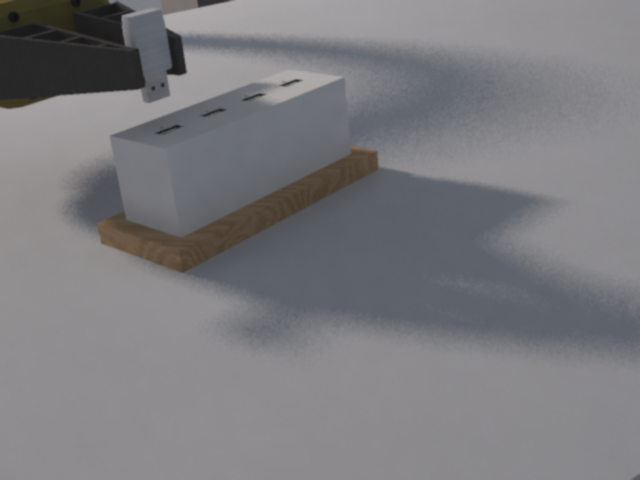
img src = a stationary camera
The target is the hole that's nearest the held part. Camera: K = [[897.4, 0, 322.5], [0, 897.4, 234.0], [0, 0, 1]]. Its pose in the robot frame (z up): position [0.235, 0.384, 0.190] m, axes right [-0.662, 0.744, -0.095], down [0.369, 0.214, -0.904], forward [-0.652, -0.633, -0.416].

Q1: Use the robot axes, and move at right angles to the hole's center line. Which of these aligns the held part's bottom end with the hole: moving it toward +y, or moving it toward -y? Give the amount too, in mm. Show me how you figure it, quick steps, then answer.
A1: Move to the right ≈ 3.0 mm, along [-0.81, 0.59, 0.00]
Move away from the viewer ≈ -4.5 mm, along [-0.59, -0.81, 0.00]
y: 3.0 × 0.59 + -4.5 × -0.81 = 5.4 mm
Answer: +y, 5.4 mm
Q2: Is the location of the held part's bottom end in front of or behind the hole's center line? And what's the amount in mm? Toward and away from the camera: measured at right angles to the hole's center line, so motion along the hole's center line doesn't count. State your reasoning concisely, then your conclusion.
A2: Leading end at x=156, y=99, hole at x=169, y=129
Gap along the axis ≈ 13.2 mm
Pushed straight in, it lands at x=162, y=127
Its miss has a component of 3.0 px away from the viewer
Scale that way ≈ 0.66 px/mm
Offset = 3.0 / 0.66 = 4.5 mm
Answer: behind, 4.5 mm
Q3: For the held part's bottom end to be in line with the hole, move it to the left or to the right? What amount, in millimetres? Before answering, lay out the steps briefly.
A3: Leading end at x=156, y=99, hole at x=169, y=129
Gap along the axis ≈ 13.2 mm
Pushed straight in, it lands at x=162, y=127
Its miss has a component of 6.9 px to the left
Scale that way ≈ 2.31 px/mm
Offset = 6.9 / 2.31 = 3.0 mm
Answer: right, 3.0 mm
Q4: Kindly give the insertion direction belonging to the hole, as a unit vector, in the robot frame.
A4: [0.00, 0.00, -1.00]
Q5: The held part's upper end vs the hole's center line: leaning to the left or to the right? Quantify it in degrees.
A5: 0°
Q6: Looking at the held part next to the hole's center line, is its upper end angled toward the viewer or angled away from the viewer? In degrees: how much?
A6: 0°
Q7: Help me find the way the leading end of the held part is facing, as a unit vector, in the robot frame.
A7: [0.00, 0.00, -1.00]
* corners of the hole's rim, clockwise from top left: x=155, y=133, x=176, y=125, x=183, y=126, x=162, y=134
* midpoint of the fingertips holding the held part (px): x=159, y=62
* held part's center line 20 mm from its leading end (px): x=148, y=53
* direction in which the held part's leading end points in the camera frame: [0.09, 0.90, 0.42]
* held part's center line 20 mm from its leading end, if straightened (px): x=148, y=53
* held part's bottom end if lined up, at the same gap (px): x=164, y=100
